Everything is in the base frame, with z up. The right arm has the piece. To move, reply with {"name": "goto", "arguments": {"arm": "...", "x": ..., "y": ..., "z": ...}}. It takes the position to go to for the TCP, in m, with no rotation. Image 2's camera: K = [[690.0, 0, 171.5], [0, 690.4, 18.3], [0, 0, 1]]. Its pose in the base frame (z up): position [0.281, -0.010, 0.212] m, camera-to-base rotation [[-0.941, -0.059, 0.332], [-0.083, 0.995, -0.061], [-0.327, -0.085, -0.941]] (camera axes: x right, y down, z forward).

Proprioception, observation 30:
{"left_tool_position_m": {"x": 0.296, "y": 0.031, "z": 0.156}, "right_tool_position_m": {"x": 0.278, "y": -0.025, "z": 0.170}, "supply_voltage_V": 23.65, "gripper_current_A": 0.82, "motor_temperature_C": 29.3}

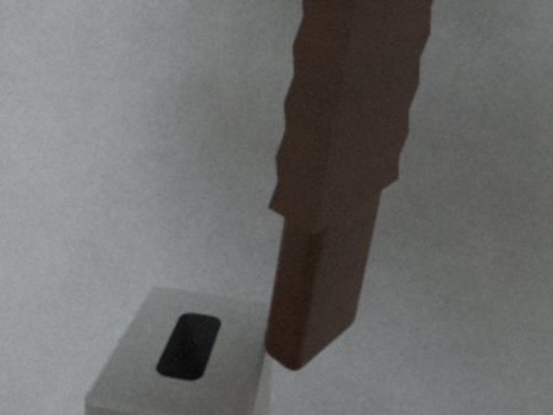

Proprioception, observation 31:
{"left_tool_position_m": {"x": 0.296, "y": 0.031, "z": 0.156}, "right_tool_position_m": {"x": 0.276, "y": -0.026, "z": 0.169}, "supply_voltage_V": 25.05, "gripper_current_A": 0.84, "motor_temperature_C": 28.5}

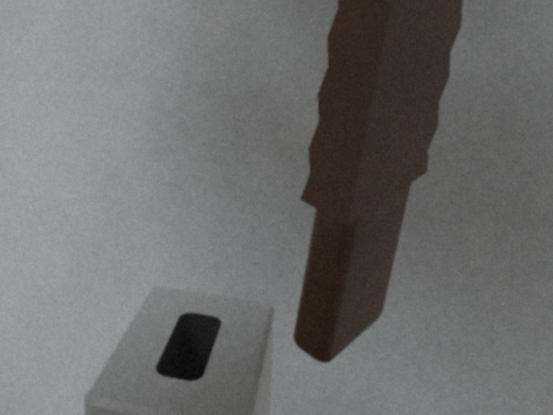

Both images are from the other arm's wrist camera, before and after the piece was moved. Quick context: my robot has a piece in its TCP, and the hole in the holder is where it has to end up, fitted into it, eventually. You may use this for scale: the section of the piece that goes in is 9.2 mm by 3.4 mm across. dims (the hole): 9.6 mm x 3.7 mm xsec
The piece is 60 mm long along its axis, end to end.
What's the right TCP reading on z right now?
0.169

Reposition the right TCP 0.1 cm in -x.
{"name": "goto", "arguments": {"arm": "right", "x": 0.275, "y": -0.026, "z": 0.169}}

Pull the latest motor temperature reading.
28.5 C
